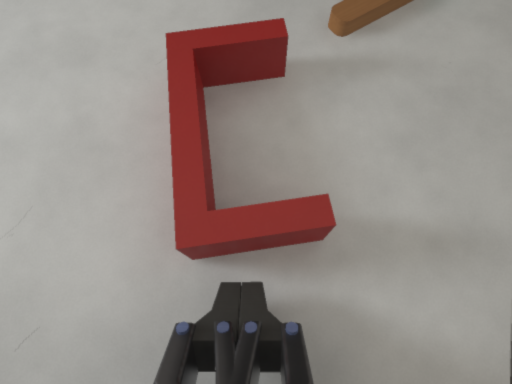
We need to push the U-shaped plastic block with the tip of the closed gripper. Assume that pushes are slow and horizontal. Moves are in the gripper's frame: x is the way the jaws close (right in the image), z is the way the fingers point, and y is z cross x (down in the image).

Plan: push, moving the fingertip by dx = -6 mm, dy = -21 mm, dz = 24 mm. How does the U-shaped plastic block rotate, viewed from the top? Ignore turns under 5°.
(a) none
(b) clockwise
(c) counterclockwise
a
